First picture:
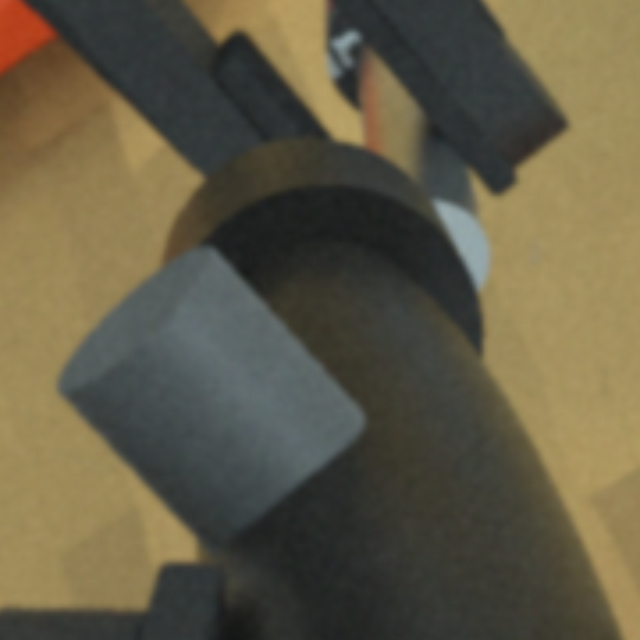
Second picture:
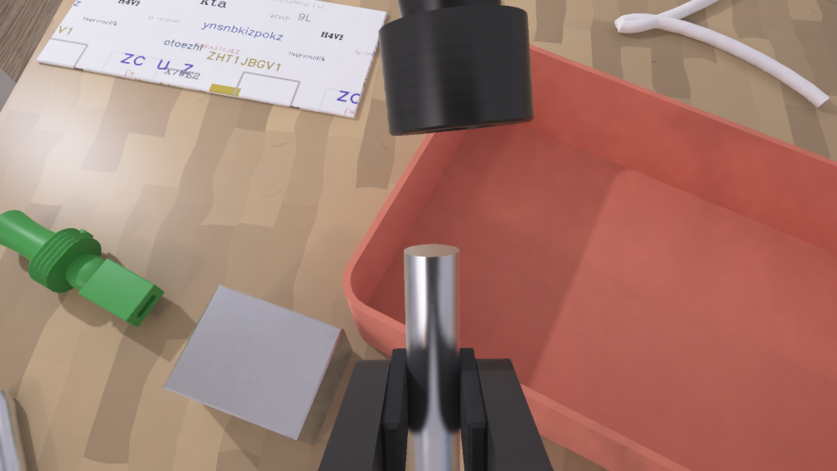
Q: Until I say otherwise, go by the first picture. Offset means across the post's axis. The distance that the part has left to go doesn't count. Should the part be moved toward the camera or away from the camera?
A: away from the camera
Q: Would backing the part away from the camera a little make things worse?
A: No
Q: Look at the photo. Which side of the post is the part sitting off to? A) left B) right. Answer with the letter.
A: A
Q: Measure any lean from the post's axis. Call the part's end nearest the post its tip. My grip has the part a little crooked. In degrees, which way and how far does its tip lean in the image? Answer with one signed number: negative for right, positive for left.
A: 5°
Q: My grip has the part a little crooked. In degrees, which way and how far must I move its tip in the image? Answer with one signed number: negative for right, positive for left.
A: -5°
